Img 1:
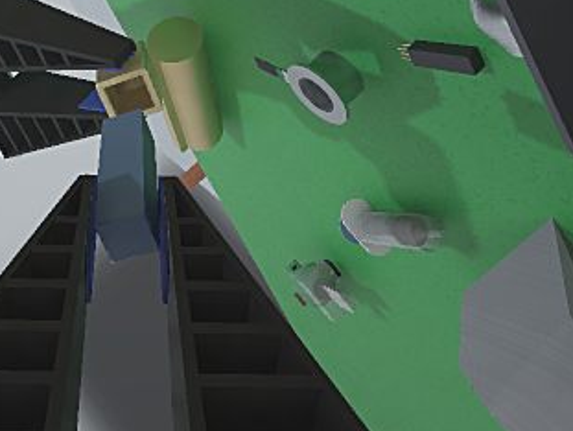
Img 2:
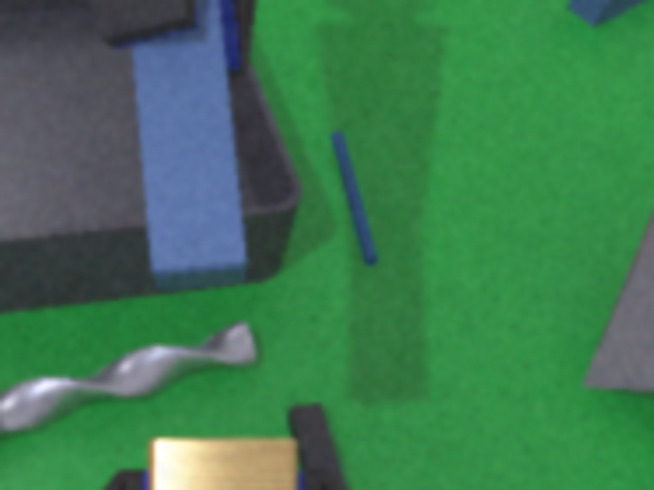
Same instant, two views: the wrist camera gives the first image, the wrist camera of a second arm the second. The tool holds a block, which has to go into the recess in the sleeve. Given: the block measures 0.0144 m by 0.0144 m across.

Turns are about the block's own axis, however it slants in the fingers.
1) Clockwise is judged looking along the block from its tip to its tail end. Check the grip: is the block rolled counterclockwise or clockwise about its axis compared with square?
clockwise
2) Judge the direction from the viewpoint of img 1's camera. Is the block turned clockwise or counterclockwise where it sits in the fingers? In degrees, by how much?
counterclockwise, 20°
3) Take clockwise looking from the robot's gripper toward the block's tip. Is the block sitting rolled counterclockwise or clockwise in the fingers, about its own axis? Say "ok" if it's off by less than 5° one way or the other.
counterclockwise
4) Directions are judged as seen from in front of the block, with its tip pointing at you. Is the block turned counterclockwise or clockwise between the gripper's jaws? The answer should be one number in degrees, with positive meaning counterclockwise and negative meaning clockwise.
-20
